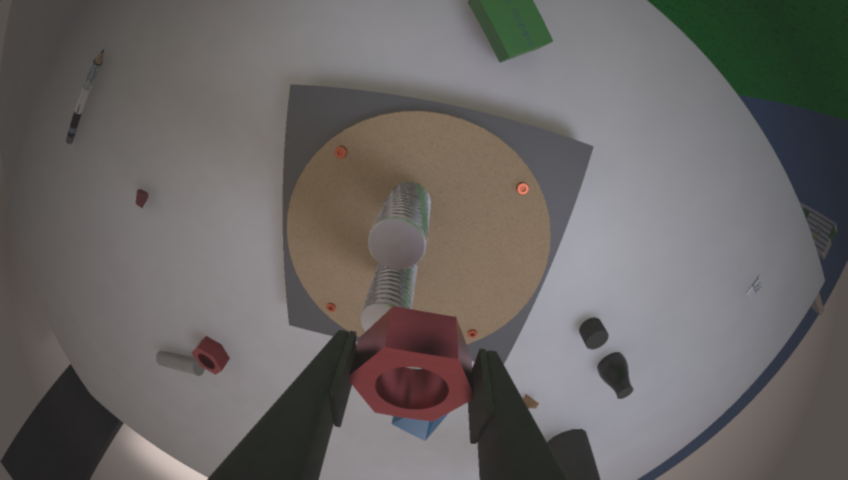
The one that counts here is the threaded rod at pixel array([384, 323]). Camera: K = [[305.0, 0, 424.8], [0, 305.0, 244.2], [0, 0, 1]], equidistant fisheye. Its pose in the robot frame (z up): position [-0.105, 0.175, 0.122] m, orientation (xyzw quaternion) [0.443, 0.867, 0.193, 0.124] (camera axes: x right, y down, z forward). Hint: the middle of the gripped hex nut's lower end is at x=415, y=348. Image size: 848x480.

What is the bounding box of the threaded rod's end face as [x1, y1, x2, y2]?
[361, 305, 407, 340]
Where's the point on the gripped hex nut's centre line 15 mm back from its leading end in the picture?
x=412, y=384
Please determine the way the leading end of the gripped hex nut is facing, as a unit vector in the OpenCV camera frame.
[0.04, -0.44, 0.89]
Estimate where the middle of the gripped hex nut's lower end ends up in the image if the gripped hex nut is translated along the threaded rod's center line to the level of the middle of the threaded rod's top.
x=419, y=312
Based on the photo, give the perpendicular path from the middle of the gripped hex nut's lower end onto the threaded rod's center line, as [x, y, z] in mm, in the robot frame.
[13.3, -7.3, 0.0]
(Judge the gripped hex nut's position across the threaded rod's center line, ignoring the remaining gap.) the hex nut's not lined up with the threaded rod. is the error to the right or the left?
to the right
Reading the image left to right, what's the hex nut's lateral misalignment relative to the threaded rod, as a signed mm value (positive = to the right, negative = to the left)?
+12.3 mm
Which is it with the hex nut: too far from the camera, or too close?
Too close to the camera, 8.8 mm.
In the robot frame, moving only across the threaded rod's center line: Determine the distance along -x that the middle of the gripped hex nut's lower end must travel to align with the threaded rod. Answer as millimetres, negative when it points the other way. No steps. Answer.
-13.3
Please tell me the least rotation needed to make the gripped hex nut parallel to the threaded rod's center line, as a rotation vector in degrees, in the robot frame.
[0, 0, 0]
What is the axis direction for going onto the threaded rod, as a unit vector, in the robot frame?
[0.00, 0.00, -1.00]
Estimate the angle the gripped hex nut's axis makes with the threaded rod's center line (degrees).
0°
